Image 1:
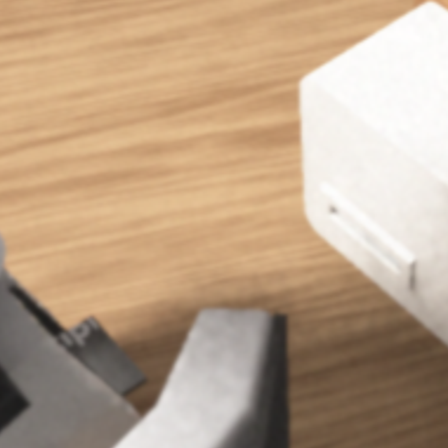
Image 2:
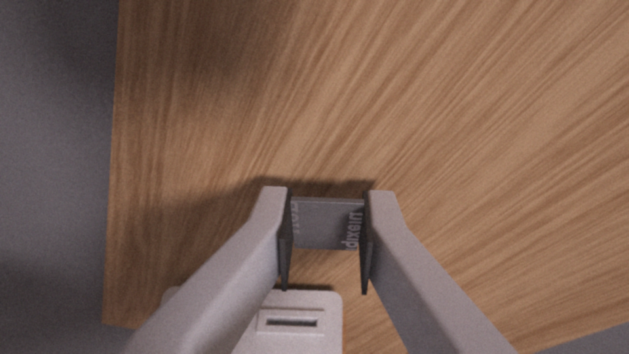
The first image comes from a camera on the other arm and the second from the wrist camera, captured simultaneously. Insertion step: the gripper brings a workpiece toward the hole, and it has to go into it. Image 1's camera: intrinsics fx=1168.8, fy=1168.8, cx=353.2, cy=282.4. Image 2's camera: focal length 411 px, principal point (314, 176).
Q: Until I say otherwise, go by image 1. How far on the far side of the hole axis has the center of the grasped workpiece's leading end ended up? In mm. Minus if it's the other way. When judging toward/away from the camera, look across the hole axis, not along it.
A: 14.4
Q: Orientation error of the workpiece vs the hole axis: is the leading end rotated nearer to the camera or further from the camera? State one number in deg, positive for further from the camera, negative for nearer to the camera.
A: 0
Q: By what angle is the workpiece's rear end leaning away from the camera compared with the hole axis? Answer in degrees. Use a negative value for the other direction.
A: 0
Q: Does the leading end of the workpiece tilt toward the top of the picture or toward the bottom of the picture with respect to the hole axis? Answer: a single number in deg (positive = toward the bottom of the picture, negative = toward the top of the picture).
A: 2
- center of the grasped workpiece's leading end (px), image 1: (119, 347)
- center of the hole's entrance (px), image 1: (363, 238)
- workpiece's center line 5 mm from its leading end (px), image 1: (102, 358)
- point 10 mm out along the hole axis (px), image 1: (334, 259)
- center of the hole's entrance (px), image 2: (291, 321)
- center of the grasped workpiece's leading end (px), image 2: (325, 247)
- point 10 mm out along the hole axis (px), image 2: (289, 313)
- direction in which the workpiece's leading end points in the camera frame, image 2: [0.00, 0.62, 0.79]
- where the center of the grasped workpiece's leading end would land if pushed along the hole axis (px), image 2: (327, 311)
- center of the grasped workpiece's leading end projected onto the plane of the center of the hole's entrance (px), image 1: (317, 213)
